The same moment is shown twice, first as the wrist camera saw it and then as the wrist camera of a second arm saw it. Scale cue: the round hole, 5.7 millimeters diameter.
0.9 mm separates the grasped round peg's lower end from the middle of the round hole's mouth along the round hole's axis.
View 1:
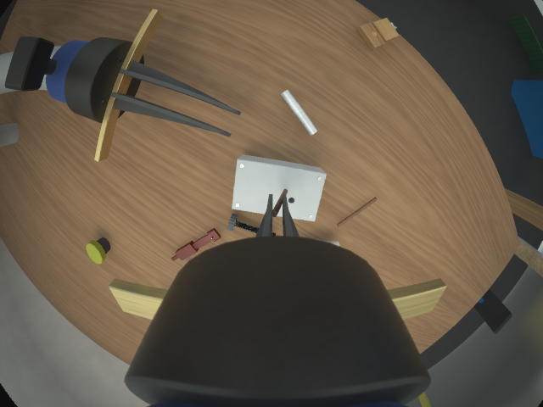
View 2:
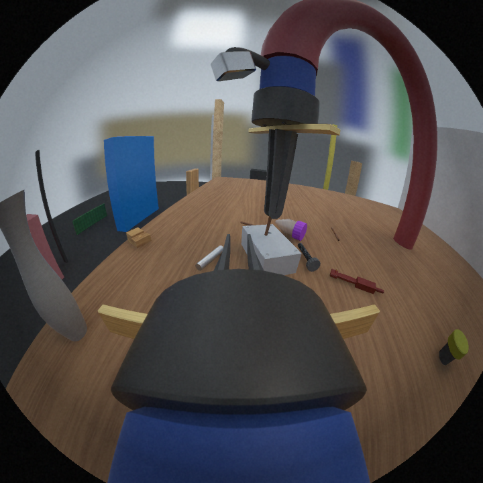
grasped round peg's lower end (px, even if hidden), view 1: (285, 190)
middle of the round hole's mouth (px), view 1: (291, 200)
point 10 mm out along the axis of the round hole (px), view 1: (292, 204)
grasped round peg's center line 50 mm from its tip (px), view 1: (275, 210)
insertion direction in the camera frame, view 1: [0.00, -0.34, 0.94]
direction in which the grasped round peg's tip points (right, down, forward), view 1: [0.17, -0.32, 0.93]
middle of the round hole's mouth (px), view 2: (269, 232)
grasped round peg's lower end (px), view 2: (265, 235)
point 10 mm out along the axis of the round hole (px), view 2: (270, 226)
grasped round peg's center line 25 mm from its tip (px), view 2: (269, 219)
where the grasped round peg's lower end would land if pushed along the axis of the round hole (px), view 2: (265, 235)
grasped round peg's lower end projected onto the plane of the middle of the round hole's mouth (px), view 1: (285, 190)
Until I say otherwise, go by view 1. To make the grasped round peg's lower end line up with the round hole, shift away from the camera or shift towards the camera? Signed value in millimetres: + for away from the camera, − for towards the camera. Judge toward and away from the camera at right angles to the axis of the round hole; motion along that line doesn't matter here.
11
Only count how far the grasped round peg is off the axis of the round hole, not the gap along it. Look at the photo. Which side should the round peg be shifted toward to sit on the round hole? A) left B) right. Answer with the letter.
B
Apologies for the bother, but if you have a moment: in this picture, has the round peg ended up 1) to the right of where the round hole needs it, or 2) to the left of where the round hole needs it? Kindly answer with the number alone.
2
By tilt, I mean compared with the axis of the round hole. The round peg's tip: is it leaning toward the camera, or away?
away
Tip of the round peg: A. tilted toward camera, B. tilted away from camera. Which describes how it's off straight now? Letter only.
B
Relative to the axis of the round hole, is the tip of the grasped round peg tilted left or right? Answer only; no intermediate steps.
right
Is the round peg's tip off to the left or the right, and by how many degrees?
The right, 10°
